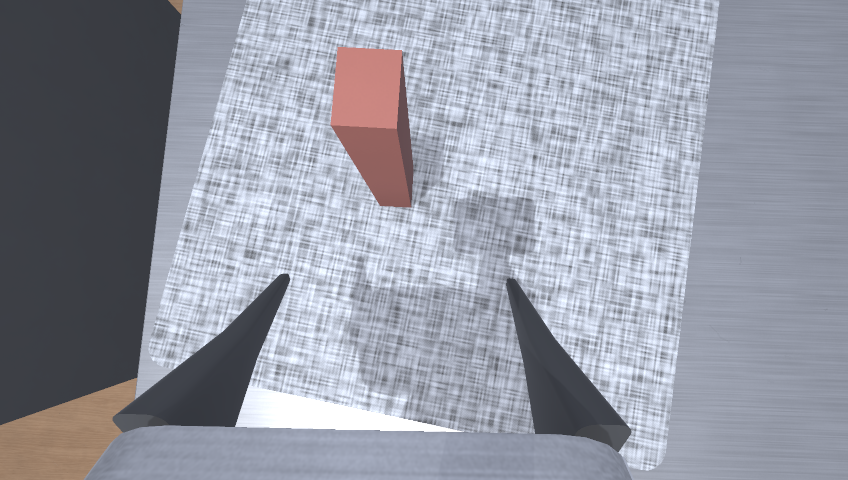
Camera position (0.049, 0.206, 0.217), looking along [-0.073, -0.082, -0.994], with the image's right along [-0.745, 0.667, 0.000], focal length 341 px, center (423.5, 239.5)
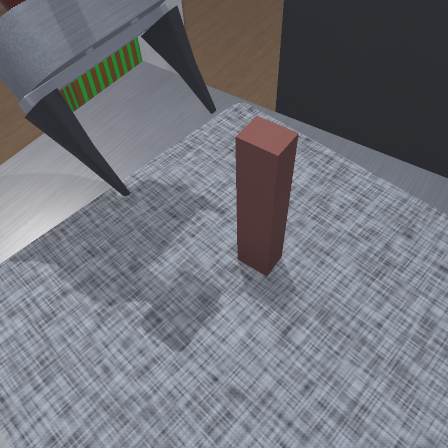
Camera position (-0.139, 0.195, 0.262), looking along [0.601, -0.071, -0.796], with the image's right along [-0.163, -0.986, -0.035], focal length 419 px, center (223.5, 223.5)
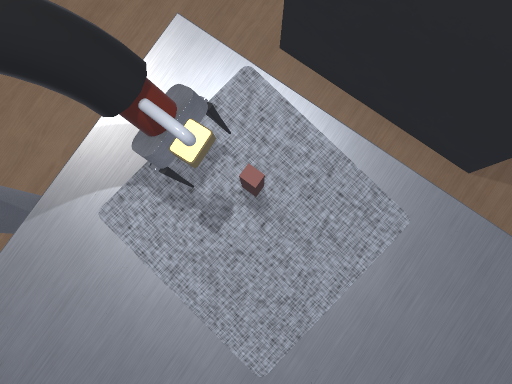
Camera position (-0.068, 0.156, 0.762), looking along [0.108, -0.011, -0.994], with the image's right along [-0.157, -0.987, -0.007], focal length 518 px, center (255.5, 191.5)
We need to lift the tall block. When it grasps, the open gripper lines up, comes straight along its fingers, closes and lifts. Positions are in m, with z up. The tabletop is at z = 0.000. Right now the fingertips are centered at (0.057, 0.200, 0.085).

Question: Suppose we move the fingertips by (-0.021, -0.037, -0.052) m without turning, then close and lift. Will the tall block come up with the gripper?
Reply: No
